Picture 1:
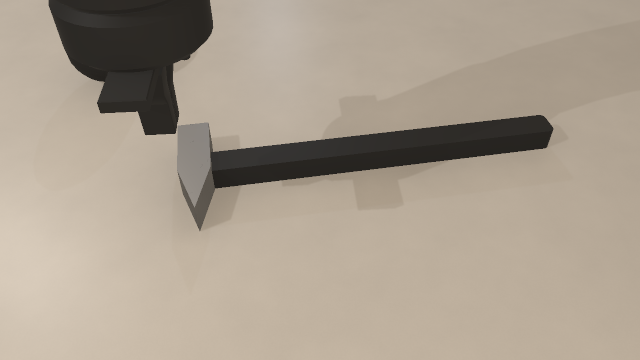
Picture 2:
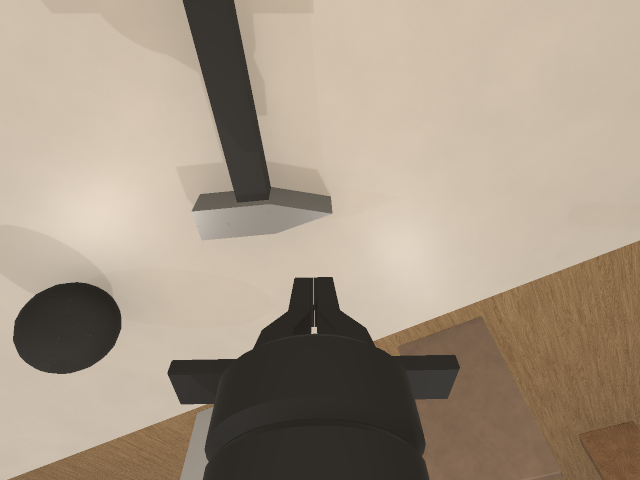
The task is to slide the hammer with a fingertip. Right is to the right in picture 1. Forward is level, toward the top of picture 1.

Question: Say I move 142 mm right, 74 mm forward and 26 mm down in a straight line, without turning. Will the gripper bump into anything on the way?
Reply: No.
